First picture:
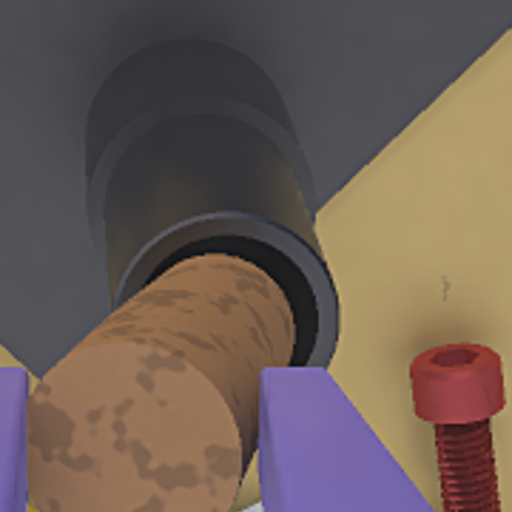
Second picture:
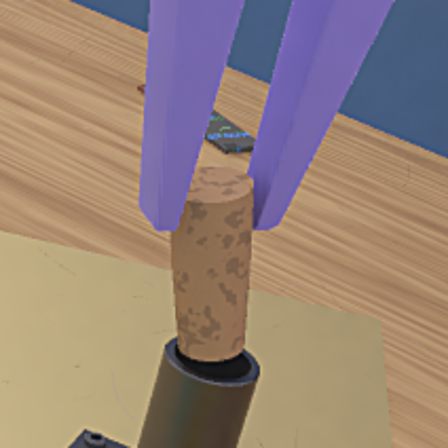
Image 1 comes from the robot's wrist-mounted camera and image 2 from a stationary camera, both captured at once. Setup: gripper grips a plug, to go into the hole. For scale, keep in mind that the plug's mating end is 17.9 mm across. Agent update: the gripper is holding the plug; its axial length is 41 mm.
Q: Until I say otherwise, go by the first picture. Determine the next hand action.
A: Swing the plug's rear end 13 deg right and 7 deg to the far side, pivoting on its tip. Move the plug 1 mm right and 1 mm to the far side. Then guide it straight in.
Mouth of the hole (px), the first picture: (226, 323)
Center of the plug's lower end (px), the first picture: (217, 330)
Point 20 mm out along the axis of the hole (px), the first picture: (241, 393)
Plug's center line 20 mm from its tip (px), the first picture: (178, 384)
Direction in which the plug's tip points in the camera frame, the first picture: [0.22, -0.22, 0.95]
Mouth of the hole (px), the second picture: (212, 358)
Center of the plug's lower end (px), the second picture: (211, 344)
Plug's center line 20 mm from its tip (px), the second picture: (211, 269)
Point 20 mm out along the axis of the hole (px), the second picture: (234, 284)
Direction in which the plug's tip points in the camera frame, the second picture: [0.09, 0.84, 0.53]
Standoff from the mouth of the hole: 4 mm
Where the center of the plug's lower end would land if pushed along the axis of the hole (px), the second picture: (207, 357)
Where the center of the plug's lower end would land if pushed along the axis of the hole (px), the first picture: (215, 318)
